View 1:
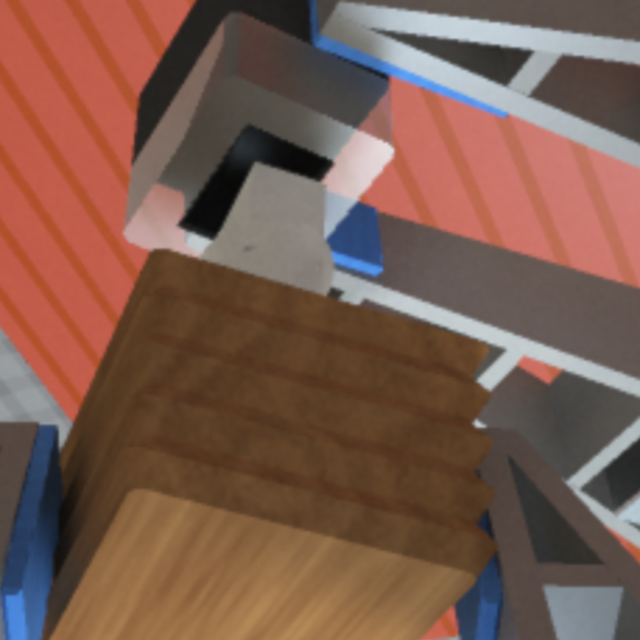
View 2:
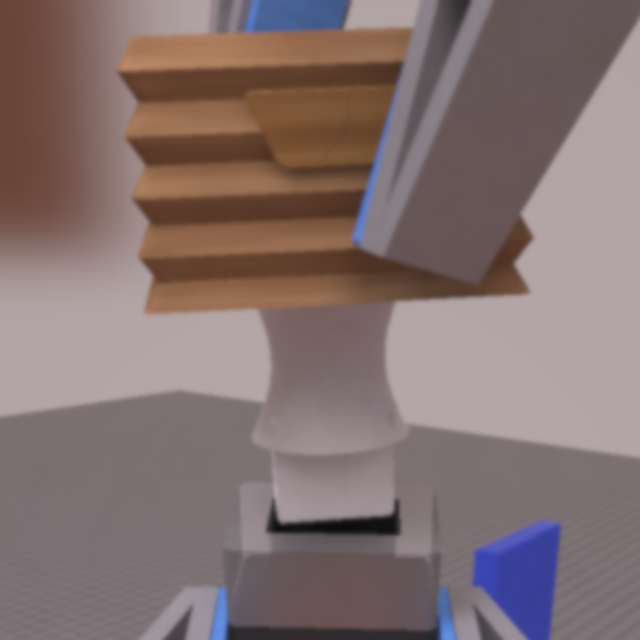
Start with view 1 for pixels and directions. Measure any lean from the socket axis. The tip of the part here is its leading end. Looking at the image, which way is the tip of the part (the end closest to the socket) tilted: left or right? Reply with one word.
right
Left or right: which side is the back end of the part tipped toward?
Left
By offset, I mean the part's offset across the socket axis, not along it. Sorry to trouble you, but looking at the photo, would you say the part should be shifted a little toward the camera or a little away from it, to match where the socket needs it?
toward
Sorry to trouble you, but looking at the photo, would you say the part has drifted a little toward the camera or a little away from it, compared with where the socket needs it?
away
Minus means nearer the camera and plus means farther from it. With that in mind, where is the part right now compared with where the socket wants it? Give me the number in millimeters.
+1 mm
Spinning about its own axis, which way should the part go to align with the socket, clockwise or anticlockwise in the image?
It should go clockwise.
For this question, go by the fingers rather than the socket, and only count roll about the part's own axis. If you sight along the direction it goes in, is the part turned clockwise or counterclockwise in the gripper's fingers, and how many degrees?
Clockwise, 20 degrees
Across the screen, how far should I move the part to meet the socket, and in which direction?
1 mm to the left
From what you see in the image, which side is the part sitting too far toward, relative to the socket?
The right
